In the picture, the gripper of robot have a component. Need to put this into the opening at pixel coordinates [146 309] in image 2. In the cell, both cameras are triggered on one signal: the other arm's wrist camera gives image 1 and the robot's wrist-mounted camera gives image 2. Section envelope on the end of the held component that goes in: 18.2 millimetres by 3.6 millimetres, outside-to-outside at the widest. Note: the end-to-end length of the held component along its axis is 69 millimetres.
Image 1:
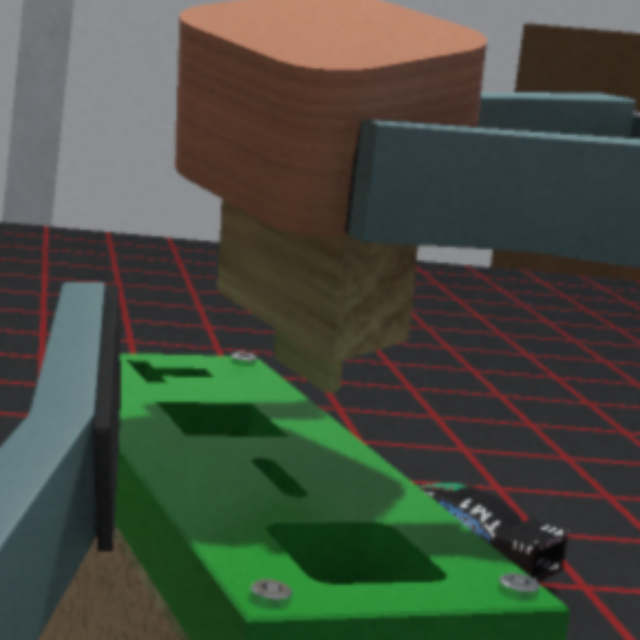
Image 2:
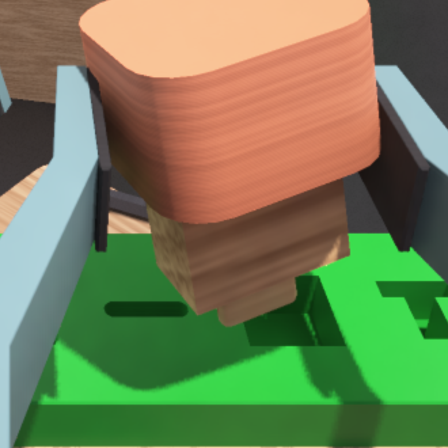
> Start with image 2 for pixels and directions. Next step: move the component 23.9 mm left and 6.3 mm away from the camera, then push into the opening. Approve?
No. Swing the component's upper end 13° right and 5° towards the camera, pivoting on its tip. Roll it 18° clockwise, as seen from its upper end. Then make that move, and push it straight in.

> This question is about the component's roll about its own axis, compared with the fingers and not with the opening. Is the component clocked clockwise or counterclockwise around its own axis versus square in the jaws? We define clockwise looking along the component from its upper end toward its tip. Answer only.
counterclockwise
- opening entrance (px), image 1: (279,476)
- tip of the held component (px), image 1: (306,372)
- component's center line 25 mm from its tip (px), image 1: (314,254)
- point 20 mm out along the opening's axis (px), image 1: (292,367)
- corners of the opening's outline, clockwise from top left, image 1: (248,458), (272,458), (312,496), (286,497)
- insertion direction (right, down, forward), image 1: [-0.11, 0.99, 0.12]
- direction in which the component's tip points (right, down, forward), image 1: [-0.03, 0.94, 0.34]
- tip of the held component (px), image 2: (258,309)
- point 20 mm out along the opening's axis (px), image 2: (152,242)
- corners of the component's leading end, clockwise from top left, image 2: (218,318), (288,291), (297,300), (226,328)
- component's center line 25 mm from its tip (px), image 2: (244,209)
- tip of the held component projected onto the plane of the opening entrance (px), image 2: (251,352)
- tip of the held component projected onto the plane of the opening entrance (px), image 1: (298,437)
